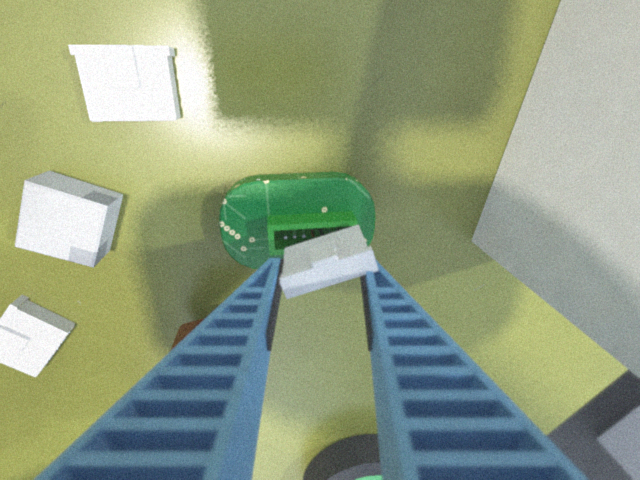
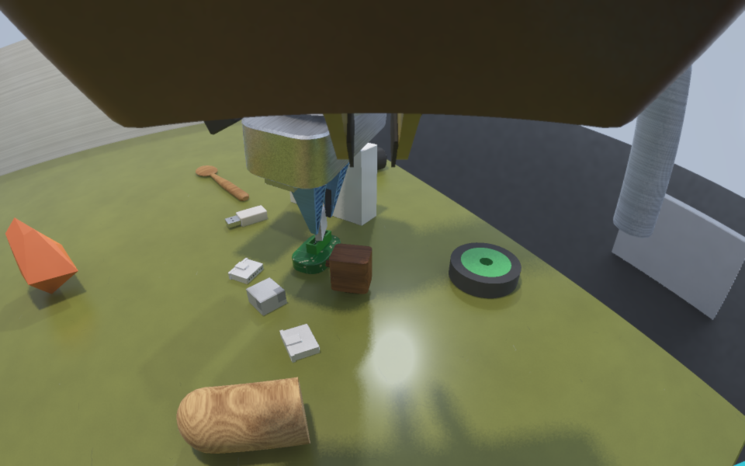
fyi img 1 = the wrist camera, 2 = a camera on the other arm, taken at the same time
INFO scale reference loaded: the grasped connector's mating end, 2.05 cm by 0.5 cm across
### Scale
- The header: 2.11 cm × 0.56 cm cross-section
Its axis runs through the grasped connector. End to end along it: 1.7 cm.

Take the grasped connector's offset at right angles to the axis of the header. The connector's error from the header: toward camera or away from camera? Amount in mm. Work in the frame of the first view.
Away from camera, 1.6 mm.

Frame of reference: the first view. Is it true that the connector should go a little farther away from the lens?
No

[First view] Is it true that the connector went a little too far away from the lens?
Yes

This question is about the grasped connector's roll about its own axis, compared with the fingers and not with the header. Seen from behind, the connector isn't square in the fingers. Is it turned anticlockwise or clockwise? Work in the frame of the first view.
anticlockwise

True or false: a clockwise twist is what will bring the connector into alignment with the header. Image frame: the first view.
True

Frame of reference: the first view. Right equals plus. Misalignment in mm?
2.3 mm

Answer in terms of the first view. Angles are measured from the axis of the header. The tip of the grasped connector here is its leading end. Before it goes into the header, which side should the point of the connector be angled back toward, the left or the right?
It should be angled back toward the left.

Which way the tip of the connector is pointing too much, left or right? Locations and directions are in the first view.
It points too much to the right.

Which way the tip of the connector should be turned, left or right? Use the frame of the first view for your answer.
It should be turned to the left.
